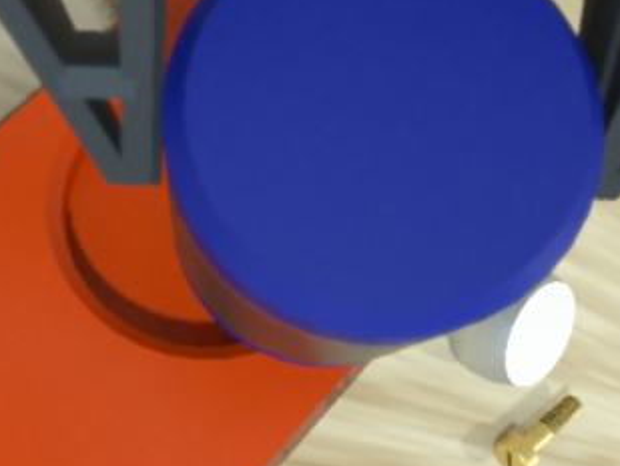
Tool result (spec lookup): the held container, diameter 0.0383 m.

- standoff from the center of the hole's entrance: 0.53 cm
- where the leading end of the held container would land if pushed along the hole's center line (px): (313, 231)
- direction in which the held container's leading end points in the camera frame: [-0.05, 0.22, 0.98]
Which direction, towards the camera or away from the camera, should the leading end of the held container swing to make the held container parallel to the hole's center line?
towards
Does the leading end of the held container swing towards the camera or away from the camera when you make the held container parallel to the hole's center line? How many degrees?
towards, 6°
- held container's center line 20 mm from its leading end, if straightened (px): (352, 159)
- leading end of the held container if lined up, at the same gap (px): (209, 186)
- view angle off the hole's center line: 20°
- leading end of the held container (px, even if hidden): (320, 219)
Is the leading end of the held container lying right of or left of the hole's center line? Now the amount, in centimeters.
right, 1.50 cm
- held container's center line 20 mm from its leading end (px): (347, 175)
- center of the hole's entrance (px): (207, 200)
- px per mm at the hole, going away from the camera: 6.9
